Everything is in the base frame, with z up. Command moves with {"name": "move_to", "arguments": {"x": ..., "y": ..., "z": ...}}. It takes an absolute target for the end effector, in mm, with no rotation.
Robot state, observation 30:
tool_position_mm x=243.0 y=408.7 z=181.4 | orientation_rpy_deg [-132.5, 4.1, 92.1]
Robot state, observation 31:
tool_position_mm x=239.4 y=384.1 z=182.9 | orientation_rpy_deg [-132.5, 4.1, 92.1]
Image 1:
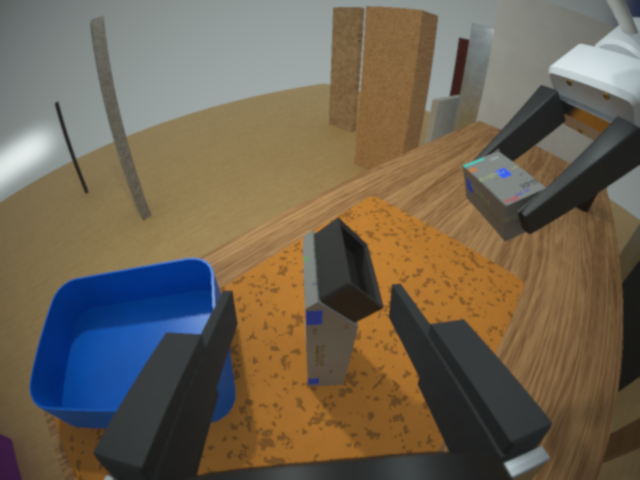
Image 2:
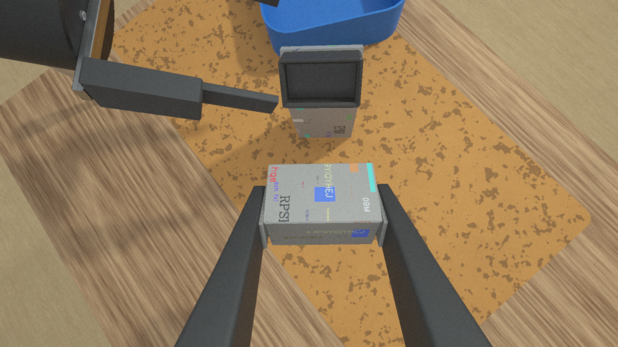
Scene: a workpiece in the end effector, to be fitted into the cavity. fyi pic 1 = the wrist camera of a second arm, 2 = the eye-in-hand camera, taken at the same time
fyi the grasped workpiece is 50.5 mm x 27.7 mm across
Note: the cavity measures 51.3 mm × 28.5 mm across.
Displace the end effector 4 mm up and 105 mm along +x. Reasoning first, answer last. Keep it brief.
Now at x=239.4 y=384.1 z=182.9
Move by x=105.0 y=0.0 z=4.0
x: 239.4 + 105.0 = 344.4
y: 384.1 + 0.0 = 384.1
z: 182.9 + 4.0 = 186.9
Answer: {"name": "move_to", "arguments": {"x": 344.4, "y": 384.1, "z": 186.9}}

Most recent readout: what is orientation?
[-132.5, 4.1, 92.1]

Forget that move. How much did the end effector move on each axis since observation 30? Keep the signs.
x=-3.6 y=-24.6 z=1.5
